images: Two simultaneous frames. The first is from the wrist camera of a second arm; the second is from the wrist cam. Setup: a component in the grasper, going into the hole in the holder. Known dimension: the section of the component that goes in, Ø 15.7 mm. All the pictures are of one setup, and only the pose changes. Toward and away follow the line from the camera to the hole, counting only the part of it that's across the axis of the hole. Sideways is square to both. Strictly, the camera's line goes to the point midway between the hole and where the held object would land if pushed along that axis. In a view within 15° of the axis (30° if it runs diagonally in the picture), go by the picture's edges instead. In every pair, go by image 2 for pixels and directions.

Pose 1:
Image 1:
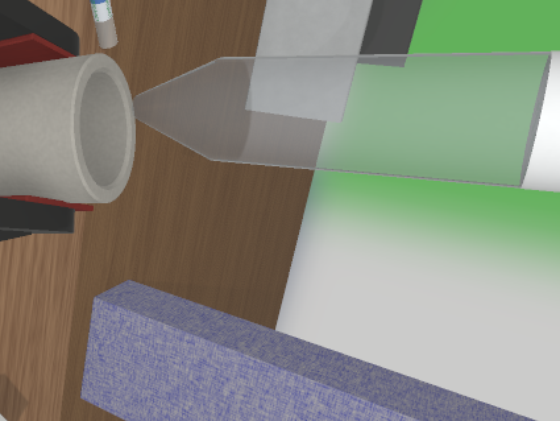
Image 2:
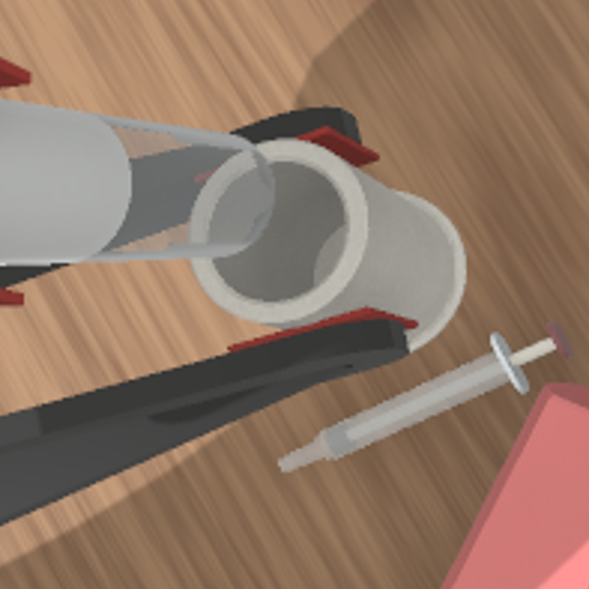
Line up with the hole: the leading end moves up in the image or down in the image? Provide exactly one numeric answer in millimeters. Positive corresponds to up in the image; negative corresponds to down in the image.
-3.2
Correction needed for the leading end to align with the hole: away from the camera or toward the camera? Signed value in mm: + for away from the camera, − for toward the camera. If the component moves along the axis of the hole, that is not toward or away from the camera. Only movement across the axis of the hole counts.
-1.9
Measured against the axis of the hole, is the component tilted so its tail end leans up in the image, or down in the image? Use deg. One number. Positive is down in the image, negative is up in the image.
8
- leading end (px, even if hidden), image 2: (259, 198)
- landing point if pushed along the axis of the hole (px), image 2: (272, 204)
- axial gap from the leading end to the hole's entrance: 5.0 mm

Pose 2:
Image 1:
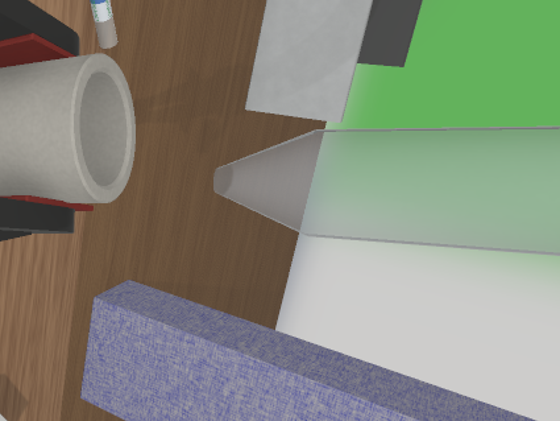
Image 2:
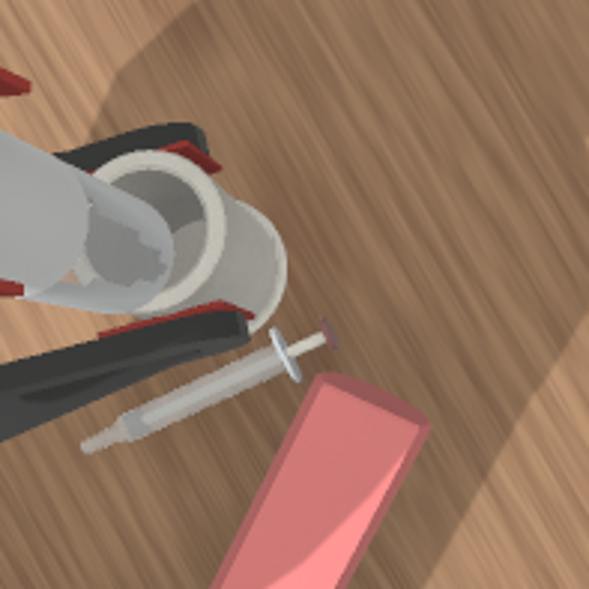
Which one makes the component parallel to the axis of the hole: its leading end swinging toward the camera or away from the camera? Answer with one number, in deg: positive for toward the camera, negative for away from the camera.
2
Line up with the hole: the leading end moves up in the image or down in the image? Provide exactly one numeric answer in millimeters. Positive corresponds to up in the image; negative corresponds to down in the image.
4.2
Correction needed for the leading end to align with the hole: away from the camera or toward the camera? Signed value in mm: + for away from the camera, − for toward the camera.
8.3
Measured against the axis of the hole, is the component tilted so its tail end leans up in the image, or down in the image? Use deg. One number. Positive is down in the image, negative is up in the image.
2
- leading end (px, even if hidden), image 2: (142, 264)
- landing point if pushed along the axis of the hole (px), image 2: (173, 280)
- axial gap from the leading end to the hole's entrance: 18.2 mm

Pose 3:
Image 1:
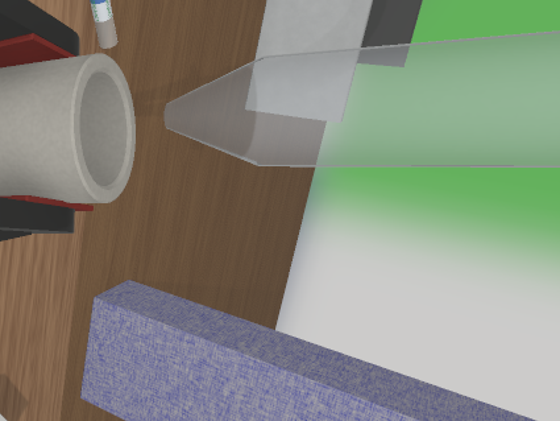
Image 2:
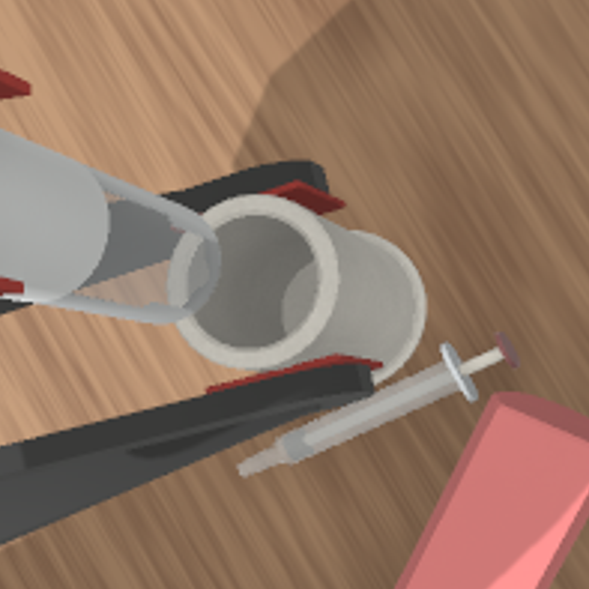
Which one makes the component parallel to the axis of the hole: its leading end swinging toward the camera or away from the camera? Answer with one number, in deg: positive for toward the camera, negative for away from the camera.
3
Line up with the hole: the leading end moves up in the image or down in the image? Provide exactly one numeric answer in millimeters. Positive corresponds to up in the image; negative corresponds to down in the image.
1.2
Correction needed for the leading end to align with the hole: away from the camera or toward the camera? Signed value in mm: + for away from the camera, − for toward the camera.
-3.2
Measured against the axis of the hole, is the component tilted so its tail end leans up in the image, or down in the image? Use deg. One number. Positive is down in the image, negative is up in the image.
0
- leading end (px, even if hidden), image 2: (196, 274)
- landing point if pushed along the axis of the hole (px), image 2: (225, 283)
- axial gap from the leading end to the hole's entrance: 11.9 mm
